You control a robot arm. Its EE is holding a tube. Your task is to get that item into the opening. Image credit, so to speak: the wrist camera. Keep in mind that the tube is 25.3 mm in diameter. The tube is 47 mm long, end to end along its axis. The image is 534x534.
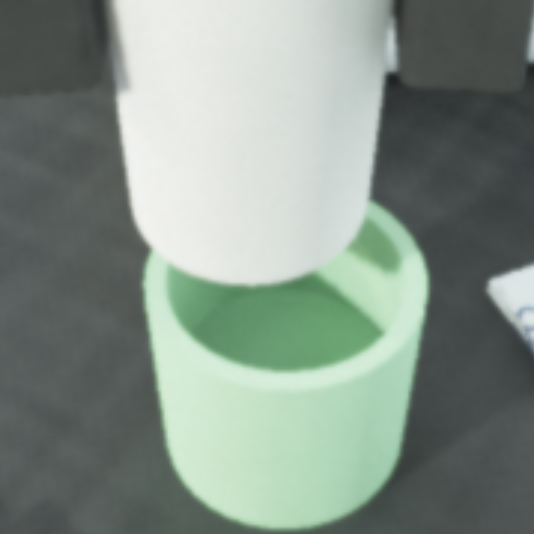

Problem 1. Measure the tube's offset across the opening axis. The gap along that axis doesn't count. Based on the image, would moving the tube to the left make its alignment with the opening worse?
Yes
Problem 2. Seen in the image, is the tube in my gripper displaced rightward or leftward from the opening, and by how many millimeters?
Leftward, 3.9 mm
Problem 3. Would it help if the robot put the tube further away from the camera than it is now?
No
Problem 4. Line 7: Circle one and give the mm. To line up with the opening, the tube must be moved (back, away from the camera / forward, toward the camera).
Forward, toward the camera, 5.5 mm
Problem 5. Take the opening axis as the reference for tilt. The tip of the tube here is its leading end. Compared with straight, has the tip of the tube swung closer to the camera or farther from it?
farther
